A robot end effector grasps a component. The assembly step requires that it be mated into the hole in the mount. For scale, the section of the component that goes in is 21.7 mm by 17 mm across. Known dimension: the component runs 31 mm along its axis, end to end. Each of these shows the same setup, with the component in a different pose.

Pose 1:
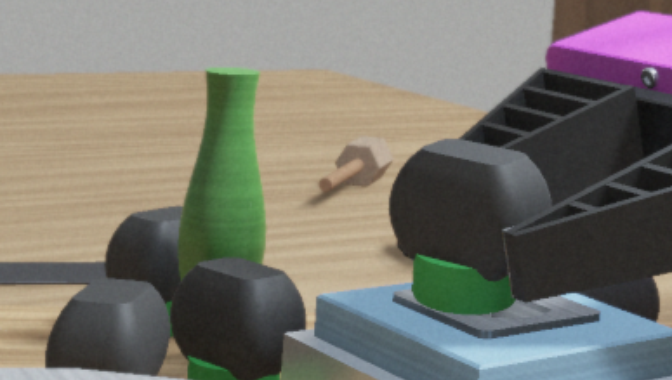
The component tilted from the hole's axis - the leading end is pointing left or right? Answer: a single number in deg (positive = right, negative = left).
0
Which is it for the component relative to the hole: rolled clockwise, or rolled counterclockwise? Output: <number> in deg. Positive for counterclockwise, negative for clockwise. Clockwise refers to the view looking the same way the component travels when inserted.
+21
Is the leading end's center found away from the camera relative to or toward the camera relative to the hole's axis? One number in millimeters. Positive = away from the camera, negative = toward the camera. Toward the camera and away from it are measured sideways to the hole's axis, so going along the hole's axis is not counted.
-10.0
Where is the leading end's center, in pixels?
[464, 296]
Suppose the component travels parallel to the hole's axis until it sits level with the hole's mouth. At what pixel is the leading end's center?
[463, 312]
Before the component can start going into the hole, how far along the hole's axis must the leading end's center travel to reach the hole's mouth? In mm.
3.3 mm

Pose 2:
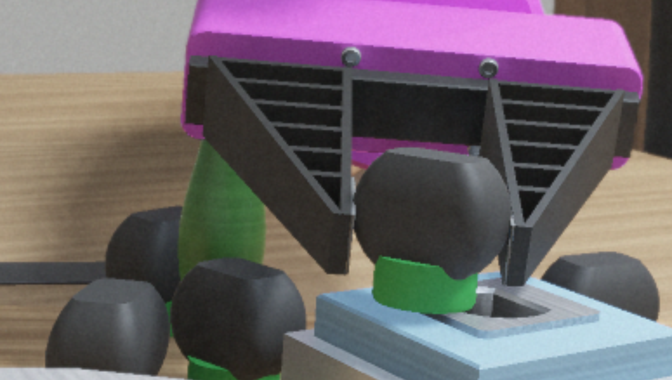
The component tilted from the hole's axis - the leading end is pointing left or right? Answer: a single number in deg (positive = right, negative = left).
-1
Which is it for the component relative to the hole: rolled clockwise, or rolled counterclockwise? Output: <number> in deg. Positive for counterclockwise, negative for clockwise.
+28
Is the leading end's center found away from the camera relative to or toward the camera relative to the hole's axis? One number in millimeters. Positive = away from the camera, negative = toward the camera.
-5.0
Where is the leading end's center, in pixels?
[423, 301]
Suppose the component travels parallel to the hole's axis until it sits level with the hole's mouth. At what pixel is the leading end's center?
[423, 303]
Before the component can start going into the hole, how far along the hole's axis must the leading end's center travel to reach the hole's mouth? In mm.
0.5 mm

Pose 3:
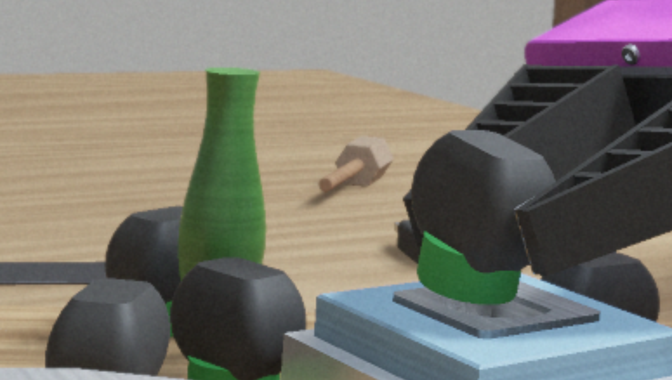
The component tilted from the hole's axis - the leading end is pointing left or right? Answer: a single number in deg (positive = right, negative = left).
-7
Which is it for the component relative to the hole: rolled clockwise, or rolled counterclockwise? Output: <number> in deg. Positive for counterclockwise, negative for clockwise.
-1
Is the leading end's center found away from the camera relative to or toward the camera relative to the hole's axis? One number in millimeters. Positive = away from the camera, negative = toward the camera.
-5.0
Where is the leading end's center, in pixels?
[466, 285]
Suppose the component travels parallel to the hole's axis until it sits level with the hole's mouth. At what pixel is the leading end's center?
[465, 306]
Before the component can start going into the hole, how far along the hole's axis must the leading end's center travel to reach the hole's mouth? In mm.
4.4 mm

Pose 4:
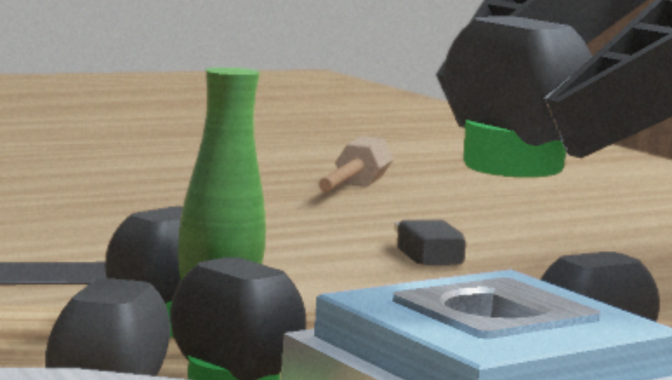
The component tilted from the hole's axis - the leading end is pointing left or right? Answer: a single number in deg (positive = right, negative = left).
+1
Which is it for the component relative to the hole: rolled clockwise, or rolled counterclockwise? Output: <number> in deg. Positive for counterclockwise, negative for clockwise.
+8
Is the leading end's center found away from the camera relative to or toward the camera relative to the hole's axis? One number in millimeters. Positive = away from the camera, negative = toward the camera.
+1.3
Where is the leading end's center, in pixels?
[513, 166]
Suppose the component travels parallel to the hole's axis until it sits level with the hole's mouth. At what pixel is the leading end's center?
[503, 301]
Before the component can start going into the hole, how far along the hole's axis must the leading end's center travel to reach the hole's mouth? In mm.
28.9 mm

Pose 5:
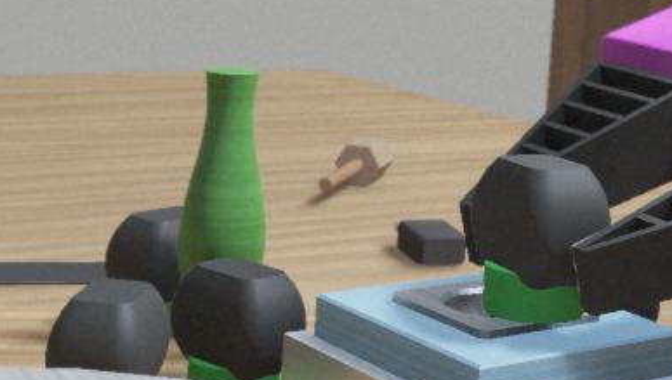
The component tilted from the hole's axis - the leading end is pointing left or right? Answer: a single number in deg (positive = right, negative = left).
+2
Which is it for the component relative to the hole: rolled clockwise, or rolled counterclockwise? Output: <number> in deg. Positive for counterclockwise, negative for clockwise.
-13
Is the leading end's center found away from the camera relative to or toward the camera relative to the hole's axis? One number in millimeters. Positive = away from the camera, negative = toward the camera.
-11.6
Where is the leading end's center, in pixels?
[535, 311]
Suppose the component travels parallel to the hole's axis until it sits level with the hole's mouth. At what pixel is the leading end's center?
[534, 319]
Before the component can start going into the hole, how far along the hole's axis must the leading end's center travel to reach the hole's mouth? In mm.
1.8 mm

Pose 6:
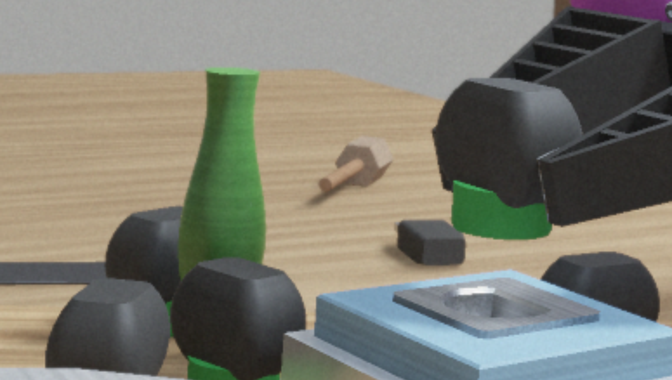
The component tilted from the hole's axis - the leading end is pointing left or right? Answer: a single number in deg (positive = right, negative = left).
0
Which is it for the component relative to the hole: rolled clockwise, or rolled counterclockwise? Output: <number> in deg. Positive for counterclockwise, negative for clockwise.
0
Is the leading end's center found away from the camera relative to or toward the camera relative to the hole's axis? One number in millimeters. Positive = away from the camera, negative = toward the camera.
0.0
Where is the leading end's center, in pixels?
[501, 228]
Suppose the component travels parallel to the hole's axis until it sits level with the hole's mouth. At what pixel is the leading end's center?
[496, 302]
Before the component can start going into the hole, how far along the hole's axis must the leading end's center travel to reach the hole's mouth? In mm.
15.7 mm

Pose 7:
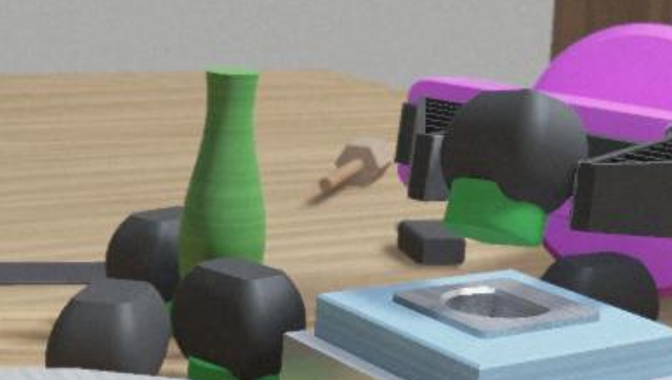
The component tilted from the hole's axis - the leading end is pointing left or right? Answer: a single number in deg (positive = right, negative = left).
-10
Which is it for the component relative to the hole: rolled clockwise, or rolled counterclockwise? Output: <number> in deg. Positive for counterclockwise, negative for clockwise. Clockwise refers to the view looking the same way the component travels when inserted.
0
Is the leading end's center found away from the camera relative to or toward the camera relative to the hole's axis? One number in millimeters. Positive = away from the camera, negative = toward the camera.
-1.8
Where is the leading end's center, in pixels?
[491, 237]
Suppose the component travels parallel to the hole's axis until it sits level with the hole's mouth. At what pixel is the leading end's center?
[486, 303]
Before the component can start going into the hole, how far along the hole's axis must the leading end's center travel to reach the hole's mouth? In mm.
14.1 mm

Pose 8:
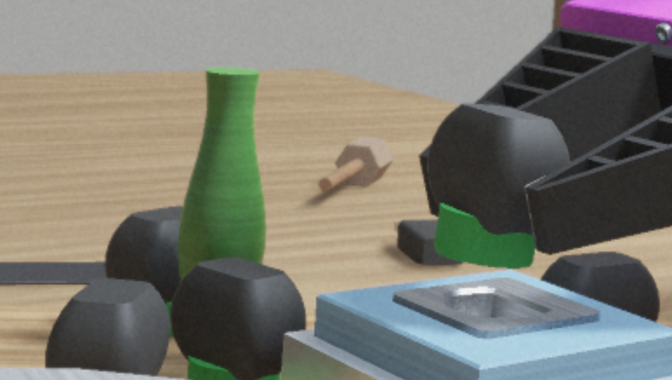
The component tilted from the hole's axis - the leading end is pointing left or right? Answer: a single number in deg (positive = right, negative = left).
-4
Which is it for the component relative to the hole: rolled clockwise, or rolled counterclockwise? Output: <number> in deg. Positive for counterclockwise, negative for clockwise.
-6
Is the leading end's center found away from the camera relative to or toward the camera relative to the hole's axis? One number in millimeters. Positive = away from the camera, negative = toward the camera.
-2.5
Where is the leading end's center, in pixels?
[484, 256]
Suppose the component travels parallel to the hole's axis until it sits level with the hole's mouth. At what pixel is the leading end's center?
[481, 304]
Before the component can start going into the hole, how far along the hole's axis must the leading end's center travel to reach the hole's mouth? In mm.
10.2 mm
